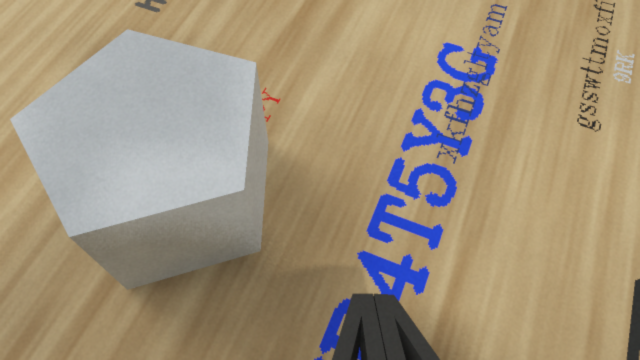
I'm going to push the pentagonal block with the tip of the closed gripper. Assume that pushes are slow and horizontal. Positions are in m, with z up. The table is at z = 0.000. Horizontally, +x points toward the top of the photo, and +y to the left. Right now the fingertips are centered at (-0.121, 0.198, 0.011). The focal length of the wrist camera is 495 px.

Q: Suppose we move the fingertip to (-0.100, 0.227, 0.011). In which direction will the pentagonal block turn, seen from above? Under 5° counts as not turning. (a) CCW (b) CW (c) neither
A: c
